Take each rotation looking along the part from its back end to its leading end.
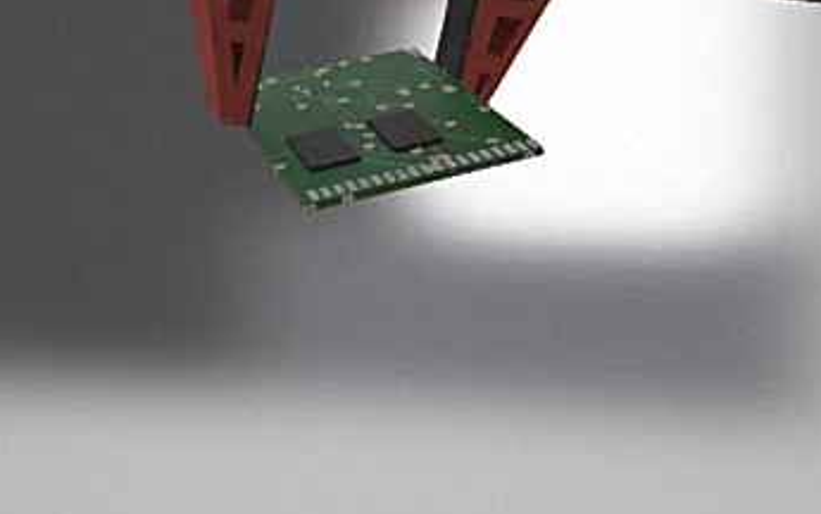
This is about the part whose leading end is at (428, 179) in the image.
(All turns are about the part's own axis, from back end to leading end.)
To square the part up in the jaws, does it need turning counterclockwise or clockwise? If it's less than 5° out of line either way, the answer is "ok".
counterclockwise
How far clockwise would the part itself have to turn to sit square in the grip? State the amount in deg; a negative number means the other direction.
-20
